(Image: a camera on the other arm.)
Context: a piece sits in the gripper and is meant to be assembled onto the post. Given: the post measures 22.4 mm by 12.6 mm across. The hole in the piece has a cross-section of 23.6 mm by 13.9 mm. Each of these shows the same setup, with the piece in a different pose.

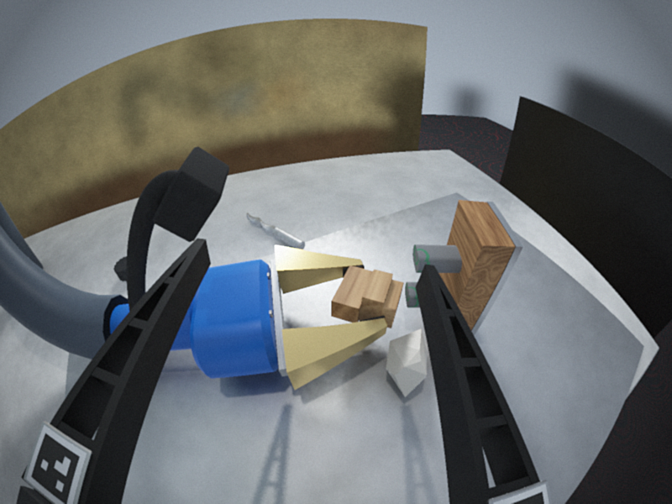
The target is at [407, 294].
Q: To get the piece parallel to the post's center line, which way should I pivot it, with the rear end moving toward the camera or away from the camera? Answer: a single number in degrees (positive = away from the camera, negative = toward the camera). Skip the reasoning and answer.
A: -10.8

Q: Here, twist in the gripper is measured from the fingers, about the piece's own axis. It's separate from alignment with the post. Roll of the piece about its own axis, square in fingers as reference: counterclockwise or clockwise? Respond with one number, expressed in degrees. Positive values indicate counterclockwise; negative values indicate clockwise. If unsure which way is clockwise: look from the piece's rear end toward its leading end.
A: 4.1

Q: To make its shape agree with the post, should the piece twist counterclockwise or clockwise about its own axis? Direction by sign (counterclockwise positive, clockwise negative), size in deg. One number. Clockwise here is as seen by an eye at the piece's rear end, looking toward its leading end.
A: -4.3

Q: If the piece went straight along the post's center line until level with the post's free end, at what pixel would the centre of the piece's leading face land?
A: [410, 305]

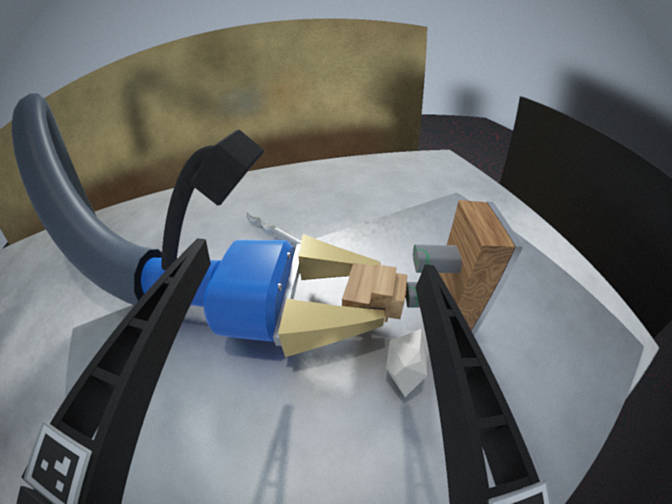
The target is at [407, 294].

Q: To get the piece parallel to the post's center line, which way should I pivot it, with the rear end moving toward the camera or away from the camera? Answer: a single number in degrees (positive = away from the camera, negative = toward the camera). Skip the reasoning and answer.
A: -7.8

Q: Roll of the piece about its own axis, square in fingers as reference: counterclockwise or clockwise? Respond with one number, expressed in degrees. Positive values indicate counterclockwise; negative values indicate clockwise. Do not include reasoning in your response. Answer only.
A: 0.0

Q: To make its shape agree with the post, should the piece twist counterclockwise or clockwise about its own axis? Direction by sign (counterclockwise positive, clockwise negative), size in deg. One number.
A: -2.7

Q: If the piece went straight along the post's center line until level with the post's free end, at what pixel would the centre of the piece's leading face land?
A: [408, 296]

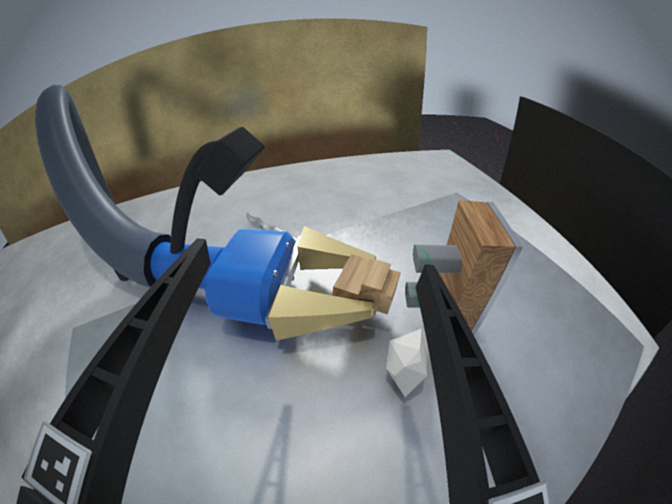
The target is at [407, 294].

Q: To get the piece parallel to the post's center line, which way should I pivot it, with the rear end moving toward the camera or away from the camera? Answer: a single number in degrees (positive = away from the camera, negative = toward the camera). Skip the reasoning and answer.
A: -10.1

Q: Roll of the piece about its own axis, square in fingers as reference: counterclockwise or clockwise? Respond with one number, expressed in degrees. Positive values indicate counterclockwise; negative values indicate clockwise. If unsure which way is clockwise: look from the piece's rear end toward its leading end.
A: -0.3

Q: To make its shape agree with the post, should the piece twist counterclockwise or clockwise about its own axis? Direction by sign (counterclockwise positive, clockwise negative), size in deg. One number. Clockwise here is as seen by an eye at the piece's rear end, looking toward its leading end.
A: -2.1

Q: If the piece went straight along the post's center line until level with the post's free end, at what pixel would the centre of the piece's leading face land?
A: [406, 293]

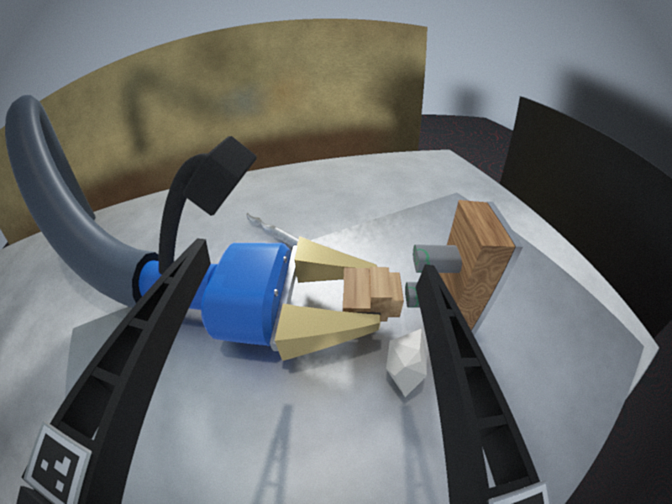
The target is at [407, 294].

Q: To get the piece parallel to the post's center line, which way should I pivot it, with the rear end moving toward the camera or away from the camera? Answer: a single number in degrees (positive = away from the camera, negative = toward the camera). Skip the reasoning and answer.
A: 0.0

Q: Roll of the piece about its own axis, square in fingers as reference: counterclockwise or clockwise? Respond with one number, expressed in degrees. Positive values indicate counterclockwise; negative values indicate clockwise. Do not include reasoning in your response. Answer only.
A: 0.0

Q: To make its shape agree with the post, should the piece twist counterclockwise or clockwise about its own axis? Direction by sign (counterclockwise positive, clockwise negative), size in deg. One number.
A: 0.0

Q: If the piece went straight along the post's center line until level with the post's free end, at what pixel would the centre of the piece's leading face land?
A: [407, 294]

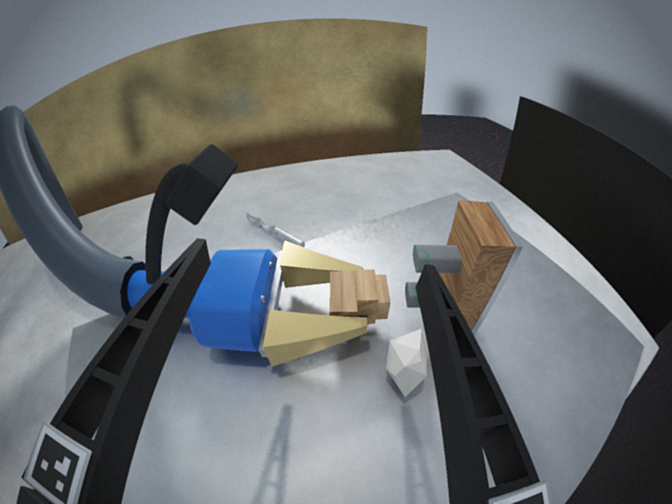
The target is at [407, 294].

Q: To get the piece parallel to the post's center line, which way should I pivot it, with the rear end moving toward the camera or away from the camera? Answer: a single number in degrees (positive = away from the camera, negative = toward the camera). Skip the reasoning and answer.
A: 1.9

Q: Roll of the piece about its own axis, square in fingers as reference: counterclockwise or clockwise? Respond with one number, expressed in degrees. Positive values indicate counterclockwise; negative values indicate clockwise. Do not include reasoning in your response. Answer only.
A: 0.0

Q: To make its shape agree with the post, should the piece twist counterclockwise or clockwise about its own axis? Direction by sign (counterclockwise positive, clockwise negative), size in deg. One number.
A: 0.0

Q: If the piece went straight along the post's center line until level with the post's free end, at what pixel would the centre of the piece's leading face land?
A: [406, 296]

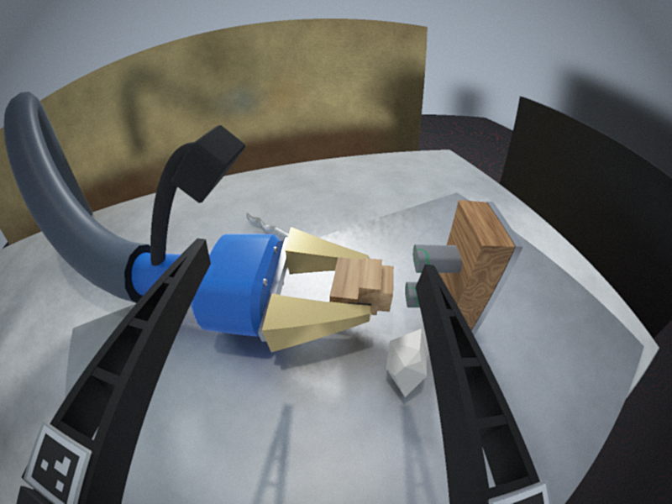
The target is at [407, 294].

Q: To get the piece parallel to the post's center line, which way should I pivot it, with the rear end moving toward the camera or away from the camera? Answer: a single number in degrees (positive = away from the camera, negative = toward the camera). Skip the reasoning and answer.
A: -3.8

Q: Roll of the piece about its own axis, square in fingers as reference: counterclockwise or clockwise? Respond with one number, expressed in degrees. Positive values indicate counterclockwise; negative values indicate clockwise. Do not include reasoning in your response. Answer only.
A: 0.0

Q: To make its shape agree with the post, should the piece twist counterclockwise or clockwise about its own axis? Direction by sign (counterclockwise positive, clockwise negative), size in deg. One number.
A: 0.0

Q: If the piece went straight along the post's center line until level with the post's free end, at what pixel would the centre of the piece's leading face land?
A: [408, 288]

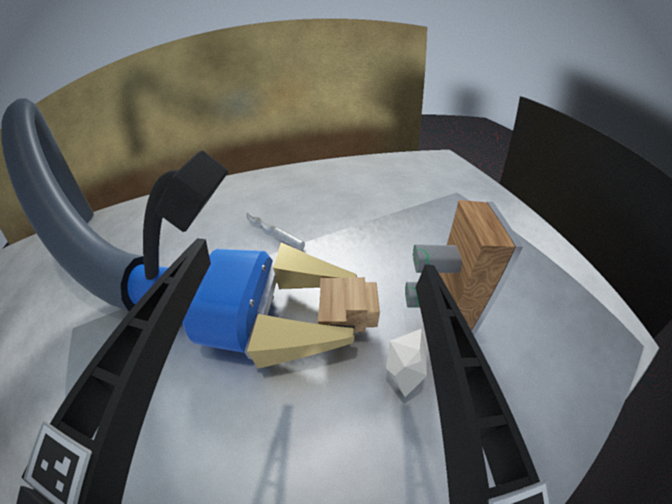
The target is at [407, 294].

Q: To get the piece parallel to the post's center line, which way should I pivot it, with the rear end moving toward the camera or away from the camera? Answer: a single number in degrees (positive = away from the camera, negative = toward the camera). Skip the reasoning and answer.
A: 1.3

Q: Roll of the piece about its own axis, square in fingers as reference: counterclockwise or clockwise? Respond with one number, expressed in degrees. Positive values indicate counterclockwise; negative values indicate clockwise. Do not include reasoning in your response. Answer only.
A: 0.0

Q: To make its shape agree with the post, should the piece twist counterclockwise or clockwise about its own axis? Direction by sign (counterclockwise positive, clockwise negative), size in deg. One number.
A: 2.3

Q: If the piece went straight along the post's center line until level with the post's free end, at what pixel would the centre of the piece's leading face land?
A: [406, 304]
